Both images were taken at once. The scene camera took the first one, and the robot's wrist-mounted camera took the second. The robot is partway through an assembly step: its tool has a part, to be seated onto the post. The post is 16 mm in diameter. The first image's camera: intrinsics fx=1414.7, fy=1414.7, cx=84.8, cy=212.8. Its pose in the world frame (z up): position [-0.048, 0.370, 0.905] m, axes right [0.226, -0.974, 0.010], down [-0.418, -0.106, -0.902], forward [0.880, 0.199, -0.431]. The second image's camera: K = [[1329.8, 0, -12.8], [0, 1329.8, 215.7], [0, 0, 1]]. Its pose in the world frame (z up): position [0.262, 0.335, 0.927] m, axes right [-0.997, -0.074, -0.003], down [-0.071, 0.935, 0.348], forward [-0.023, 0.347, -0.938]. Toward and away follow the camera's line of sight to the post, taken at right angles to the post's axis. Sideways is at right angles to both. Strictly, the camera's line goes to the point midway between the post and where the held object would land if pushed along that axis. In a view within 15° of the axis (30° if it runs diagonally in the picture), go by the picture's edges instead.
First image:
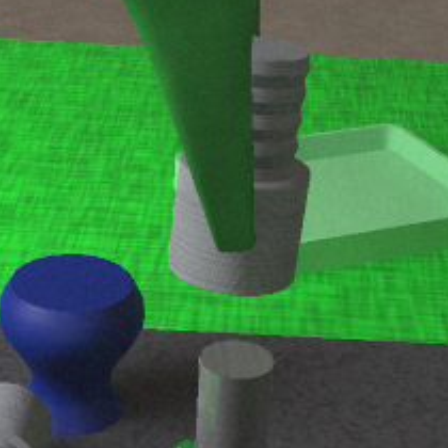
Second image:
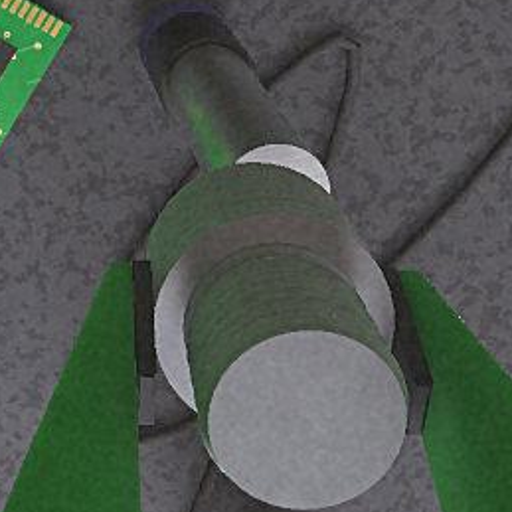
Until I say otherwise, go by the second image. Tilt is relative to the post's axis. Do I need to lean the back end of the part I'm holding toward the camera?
No.
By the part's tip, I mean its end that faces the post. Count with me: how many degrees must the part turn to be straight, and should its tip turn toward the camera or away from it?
5.5 degrees, toward the camera.
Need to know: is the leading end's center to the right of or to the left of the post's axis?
left
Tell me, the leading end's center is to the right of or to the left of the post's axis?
left
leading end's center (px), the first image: (230, 269)
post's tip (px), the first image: (236, 359)
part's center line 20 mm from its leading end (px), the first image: (243, 183)
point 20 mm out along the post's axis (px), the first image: (242, 277)
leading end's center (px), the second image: (249, 261)
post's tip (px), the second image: (274, 196)
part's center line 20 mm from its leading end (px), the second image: (268, 314)
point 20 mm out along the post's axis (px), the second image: (305, 247)
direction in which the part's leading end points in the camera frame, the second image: [0.08, -0.28, 0.96]
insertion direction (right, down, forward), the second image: [0.00, -0.35, 0.94]
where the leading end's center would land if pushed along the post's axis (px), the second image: (226, 214)
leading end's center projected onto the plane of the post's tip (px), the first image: (226, 342)
